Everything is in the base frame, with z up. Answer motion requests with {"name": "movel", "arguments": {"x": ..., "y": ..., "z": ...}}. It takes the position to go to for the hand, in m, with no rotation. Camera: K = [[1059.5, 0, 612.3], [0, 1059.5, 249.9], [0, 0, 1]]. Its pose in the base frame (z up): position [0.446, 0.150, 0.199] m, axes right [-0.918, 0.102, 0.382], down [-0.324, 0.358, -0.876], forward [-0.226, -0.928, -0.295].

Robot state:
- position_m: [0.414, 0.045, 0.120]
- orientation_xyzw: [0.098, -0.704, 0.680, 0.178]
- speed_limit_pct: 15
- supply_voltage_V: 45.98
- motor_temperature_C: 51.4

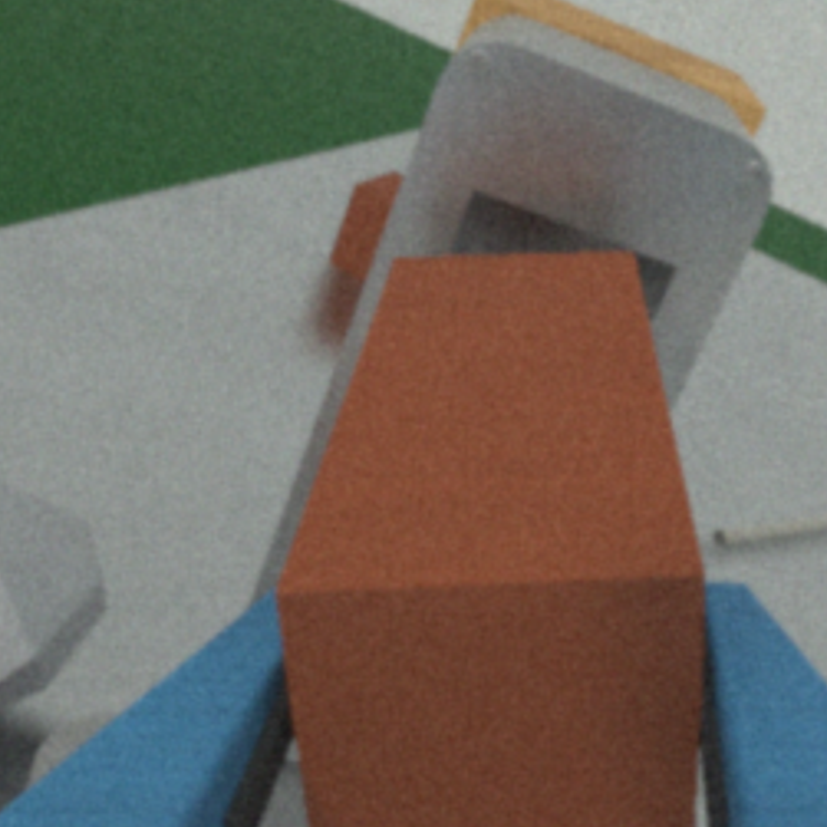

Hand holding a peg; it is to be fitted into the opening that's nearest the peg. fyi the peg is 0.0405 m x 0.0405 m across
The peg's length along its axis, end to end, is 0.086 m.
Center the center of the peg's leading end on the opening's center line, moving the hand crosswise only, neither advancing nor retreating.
{"name": "movel", "arguments": {"x": 0.411, "y": 0.045, "z": 0.121}}
